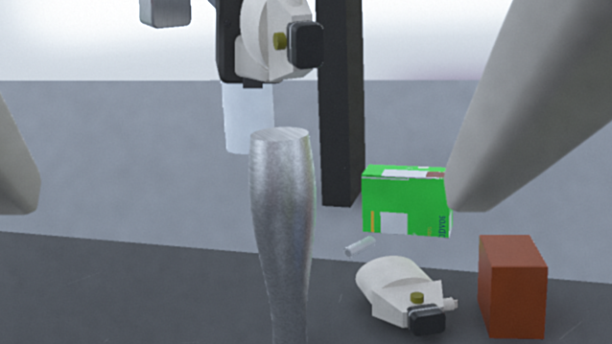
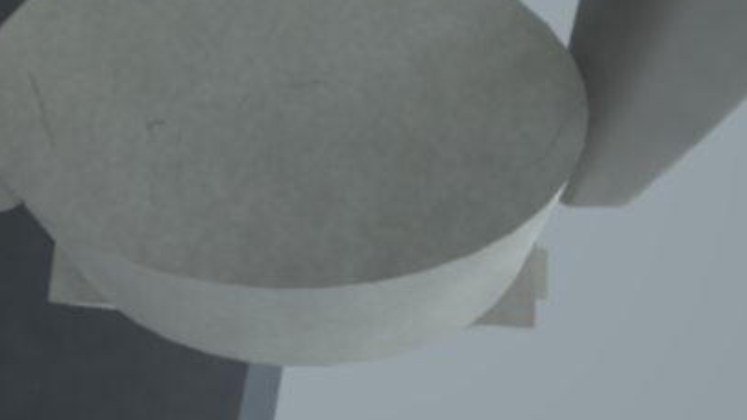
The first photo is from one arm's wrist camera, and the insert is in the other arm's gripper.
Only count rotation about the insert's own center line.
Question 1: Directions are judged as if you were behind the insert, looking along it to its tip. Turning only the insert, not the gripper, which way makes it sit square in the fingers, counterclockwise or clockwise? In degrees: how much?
Counterclockwise, 3°

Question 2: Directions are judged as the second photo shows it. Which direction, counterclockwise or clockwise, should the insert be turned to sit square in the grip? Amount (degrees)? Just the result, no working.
Counterclockwise, 3°

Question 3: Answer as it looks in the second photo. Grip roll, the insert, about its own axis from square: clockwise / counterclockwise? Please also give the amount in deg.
Clockwise, 3°

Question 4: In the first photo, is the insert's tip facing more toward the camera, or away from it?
Toward
